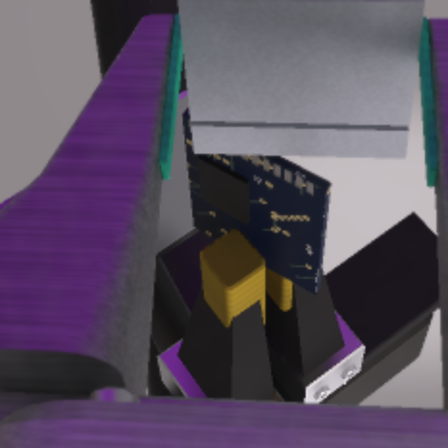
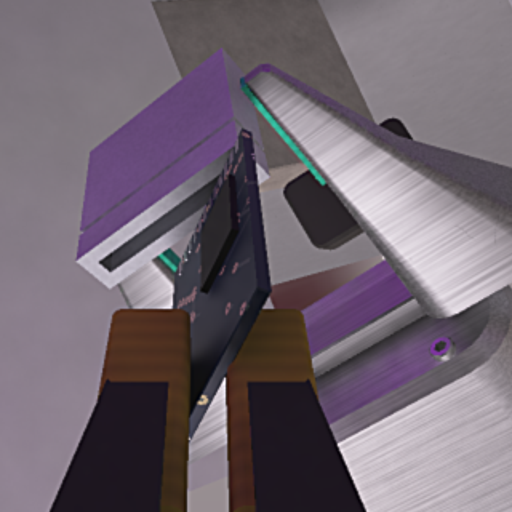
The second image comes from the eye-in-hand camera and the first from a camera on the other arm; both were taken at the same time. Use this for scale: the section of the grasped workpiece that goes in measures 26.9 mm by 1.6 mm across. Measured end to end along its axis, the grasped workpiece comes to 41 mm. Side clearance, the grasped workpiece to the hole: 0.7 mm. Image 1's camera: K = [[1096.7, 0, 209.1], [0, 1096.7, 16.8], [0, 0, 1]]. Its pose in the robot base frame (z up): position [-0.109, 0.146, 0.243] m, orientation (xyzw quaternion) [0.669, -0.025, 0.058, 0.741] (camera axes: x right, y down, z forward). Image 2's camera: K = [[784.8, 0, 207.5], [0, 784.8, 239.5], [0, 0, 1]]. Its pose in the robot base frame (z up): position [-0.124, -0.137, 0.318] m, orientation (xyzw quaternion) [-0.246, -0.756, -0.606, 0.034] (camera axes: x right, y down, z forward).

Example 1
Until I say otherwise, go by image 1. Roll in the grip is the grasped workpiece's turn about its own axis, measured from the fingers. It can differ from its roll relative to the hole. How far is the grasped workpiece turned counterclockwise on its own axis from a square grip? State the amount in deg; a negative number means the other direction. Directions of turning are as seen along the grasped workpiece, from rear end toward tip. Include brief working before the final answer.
Across its tip, its midline runs from [184, 110] to [329, 185]
Square in the fingers, that would run from [206, 90] to [307, 208]
So it's rolled about 22° clockwise
Final answer: -22
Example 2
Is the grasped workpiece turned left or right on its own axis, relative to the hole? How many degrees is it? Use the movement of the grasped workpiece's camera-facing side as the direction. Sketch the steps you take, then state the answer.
Across its tip, its midline runs from [184, 110] to [329, 185]
Matched to the hole, that would run from [171, 143] to [339, 150]
So it's rolled about 28° left
Final answer: Left, 28°
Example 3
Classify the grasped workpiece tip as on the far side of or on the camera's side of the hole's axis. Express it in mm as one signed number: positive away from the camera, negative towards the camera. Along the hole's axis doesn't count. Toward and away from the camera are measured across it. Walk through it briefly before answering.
Image 1: tip at [254, 147], hole at [299, 136]
Image 2: tip at [211, 205], hole at [170, 220]
Let g be the gap along the axis, d the offset away from image 1's camera, and s the offset to the right in image 1
s ≈ -7.1 mm
In image 1 it looks 1.8 mm out along the axis: 0.61 g - 0.79 d - 0.03 s = 1.8
In image 2 it looks 6.3 mm across the axis (right is positive): -0.6 d - 0.8 s = 6.3
Solving: g = 1.3 mm, d = -1.0 mm
Final answer: -1.0
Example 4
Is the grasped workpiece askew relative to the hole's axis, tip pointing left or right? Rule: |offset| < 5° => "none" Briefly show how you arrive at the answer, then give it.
Tip at [254, 147]
30 mm back along its center line: [255, 230]
If it were straight, that would be at [259, 249]
The difference has a component of 3.6 px left
At about 5.54 px/mm, that's 3.6 / 5.54 = 0.6 mm
Its rear end leans asin(0.6 / 30) = 1° that way, so its tip points right
Final answer: none
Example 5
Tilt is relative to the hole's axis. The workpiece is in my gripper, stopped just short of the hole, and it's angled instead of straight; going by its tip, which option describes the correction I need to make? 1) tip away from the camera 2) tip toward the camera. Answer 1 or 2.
1
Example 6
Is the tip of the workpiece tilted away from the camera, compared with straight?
No
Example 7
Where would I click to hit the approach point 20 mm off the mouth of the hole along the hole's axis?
[298, 207]
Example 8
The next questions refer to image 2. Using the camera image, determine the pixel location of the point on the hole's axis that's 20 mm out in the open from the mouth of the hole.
[172, 305]
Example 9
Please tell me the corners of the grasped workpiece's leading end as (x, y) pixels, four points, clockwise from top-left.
[241, 127], [251, 131], [183, 276], [174, 272]
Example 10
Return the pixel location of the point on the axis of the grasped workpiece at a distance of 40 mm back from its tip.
[212, 379]
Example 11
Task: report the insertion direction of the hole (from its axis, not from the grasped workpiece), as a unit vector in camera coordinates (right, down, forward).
[-0.06, -0.60, 0.80]
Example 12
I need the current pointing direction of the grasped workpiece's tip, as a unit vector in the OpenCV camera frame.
[0.00, -0.51, 0.86]
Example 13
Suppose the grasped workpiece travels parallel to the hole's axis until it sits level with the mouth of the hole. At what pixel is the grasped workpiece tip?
[210, 201]
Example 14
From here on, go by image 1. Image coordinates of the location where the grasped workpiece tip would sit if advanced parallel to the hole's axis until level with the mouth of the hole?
[254, 142]
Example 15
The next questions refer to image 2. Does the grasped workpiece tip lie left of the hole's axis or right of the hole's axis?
Right
